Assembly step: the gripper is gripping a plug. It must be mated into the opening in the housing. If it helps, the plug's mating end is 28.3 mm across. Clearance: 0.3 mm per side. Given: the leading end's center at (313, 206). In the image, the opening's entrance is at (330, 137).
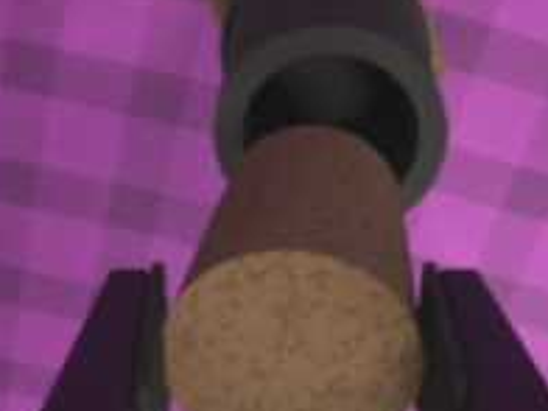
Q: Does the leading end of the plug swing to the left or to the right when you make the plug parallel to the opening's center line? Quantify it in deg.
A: 4° left
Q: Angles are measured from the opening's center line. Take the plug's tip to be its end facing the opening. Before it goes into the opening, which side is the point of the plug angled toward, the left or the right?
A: It's angled toward the right.
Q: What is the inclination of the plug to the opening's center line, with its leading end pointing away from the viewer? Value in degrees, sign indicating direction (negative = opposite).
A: +1
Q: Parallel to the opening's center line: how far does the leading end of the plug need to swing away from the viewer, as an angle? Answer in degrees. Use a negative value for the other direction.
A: -1
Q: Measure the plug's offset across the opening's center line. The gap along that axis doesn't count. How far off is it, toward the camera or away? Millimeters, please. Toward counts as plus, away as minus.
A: -2.9 mm
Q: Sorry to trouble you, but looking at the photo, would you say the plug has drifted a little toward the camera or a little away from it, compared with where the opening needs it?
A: away
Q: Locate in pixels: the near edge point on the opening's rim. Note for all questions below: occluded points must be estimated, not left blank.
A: (327, 53)
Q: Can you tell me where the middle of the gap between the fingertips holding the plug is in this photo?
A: (292, 323)
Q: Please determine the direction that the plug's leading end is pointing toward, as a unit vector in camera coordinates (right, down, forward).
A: [0.12, -0.56, 0.82]
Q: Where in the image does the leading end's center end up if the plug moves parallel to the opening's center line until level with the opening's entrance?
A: (312, 154)
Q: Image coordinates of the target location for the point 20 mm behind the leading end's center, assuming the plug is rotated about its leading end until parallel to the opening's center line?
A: (314, 279)
